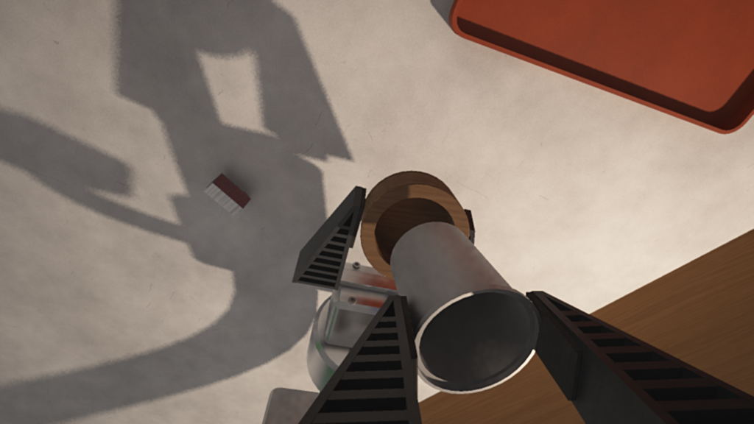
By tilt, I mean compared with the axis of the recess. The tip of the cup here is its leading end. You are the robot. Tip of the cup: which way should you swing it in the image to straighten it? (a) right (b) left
a
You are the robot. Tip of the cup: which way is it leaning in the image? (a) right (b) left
b
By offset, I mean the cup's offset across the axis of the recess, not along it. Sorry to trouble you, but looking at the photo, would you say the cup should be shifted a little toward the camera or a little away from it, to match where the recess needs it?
toward
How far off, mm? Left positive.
-3.6 mm
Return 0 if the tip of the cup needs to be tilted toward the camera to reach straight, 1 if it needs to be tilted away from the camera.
1
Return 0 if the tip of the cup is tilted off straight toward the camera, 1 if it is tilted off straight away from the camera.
0
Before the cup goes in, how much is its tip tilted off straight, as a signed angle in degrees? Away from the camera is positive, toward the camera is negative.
-6°
